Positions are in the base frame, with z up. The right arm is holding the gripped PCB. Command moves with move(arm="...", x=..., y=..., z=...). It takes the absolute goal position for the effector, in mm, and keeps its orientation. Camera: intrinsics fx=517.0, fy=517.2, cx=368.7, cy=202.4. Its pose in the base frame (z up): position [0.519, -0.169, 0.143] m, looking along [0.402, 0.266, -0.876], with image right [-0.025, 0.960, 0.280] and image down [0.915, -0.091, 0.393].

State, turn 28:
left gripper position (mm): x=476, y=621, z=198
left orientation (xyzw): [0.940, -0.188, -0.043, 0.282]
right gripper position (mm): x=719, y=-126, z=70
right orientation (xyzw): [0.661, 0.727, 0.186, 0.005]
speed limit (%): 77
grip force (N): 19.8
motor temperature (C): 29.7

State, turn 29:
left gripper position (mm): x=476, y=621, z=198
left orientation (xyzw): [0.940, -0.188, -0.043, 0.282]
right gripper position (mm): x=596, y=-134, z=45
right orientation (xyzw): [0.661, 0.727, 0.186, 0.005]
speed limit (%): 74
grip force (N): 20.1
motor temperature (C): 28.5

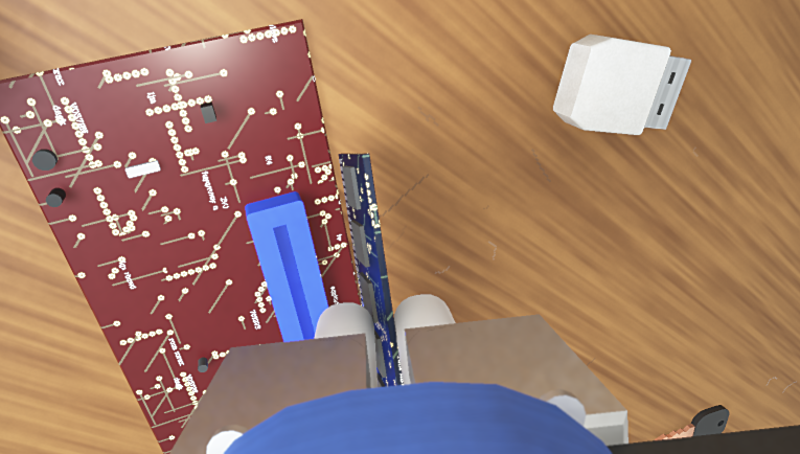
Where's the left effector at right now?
x=476, y=621, z=198
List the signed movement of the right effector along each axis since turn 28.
x=-123, y=-8, z=-25
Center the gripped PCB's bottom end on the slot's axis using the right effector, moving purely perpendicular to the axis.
move(arm="right", x=620, y=-147, z=45)
